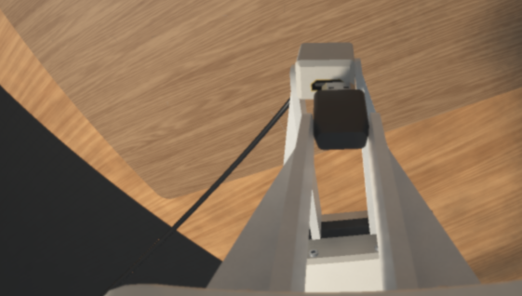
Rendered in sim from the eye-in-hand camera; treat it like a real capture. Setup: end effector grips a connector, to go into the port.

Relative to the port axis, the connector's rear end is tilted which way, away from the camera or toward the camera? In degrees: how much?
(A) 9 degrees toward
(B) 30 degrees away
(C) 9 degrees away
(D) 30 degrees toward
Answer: C

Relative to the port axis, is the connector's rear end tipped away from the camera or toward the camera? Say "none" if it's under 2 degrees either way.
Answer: away

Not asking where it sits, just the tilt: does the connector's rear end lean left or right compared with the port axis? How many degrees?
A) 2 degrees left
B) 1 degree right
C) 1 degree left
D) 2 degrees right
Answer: D

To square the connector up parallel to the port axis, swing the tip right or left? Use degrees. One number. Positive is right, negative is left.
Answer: 2
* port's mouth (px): [328, 85]
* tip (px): [338, 86]
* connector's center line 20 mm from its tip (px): [340, 114]
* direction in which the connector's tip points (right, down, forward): [-0.07, -0.59, 0.81]
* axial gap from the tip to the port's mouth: 1.9 mm
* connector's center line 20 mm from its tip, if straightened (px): [338, 107]
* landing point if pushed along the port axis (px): [338, 84]
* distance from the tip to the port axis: 4.4 mm
